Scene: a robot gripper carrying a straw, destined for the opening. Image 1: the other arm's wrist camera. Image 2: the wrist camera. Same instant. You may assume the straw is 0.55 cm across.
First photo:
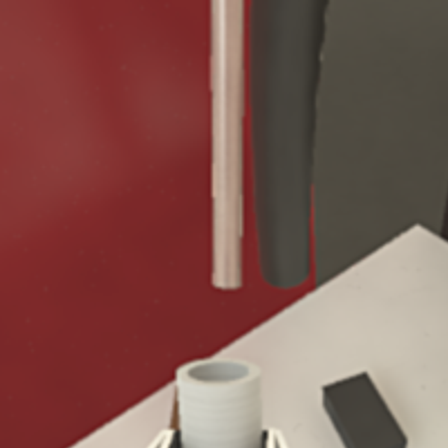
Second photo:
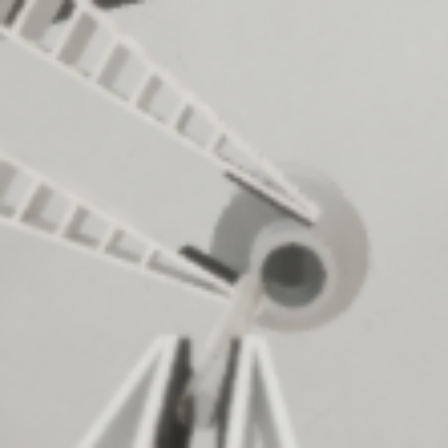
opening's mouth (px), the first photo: (219, 371)
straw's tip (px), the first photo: (227, 284)
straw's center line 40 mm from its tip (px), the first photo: (227, 61)
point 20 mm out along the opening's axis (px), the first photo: (214, 286)
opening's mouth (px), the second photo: (293, 275)
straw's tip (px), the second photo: (250, 287)
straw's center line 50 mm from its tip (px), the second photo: (226, 346)
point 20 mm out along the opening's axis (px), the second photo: (294, 291)
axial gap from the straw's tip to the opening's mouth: 22 mm
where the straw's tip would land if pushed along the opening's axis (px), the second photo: (252, 271)
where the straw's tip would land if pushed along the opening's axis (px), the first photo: (231, 383)
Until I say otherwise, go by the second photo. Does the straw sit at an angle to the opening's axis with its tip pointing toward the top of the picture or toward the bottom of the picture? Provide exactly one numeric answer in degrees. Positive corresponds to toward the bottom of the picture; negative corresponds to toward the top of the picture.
-1
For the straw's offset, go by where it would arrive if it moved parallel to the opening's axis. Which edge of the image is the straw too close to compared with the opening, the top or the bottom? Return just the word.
top
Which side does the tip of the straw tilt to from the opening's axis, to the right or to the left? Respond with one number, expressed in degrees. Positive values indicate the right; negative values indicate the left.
3
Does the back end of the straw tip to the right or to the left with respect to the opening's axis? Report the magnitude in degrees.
left, 3°
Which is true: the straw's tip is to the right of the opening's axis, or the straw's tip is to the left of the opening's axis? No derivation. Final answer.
left
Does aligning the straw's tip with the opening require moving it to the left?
no
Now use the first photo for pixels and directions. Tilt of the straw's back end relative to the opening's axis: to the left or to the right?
right
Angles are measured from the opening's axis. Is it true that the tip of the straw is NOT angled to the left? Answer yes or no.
no
